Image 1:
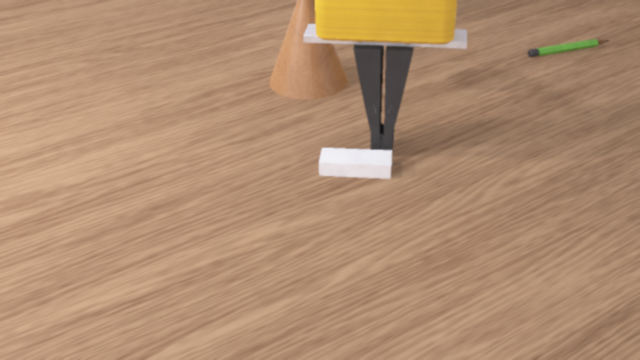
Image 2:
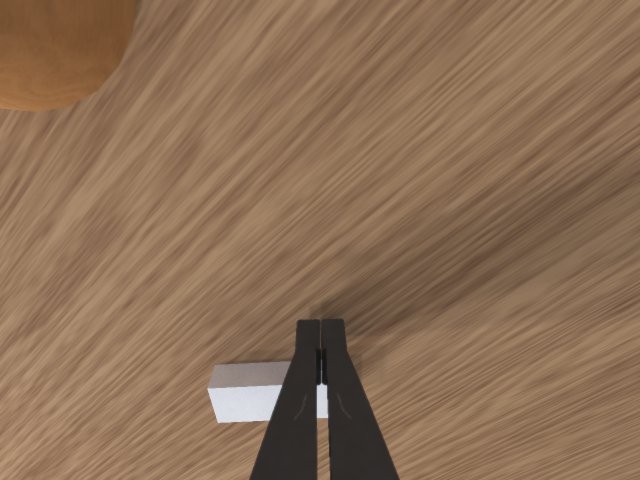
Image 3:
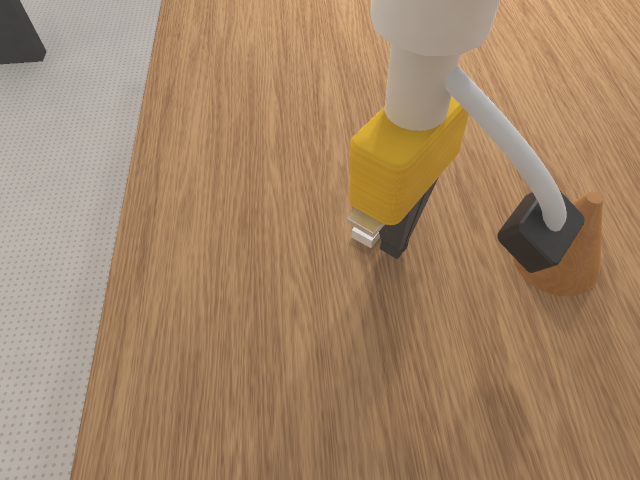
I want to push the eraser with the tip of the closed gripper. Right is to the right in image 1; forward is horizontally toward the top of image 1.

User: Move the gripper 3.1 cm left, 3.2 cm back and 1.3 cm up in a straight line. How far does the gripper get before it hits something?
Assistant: About 1.2 cm
